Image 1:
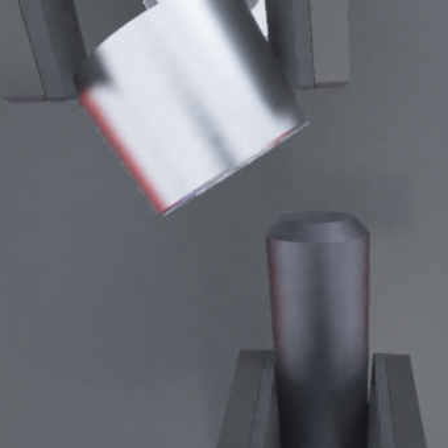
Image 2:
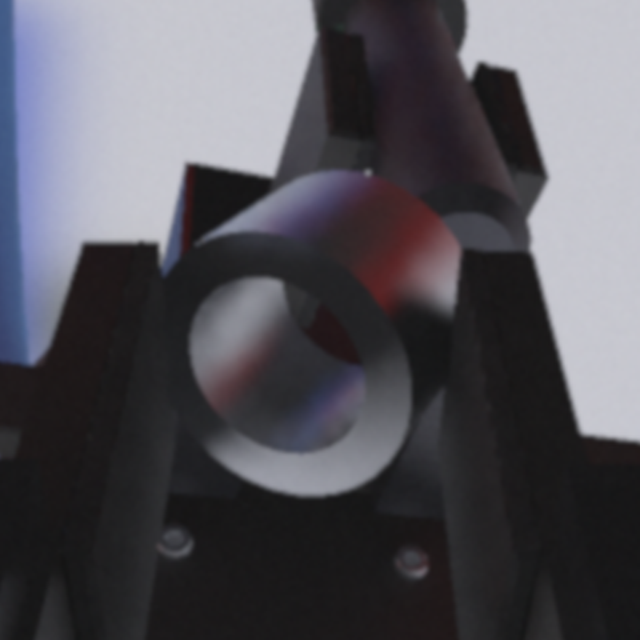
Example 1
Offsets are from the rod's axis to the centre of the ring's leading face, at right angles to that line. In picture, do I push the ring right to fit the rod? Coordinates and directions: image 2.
Yes

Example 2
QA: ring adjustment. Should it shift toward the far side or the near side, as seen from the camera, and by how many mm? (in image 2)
Far side, 2.8 mm

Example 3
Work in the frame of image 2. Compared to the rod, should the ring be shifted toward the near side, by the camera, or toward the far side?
Toward the far side, 2.8 mm.

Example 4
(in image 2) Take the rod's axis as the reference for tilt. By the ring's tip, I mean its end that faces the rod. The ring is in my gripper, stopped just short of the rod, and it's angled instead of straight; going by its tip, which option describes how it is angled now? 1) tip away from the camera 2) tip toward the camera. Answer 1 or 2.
1

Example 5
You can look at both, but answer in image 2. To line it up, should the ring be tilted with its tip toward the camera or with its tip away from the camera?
Tilt it 15° with its tip toward the camera.

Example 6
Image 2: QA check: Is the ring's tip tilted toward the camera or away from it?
The tip is tilted 15° away from the camera.

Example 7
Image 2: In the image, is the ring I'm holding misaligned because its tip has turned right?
Yes
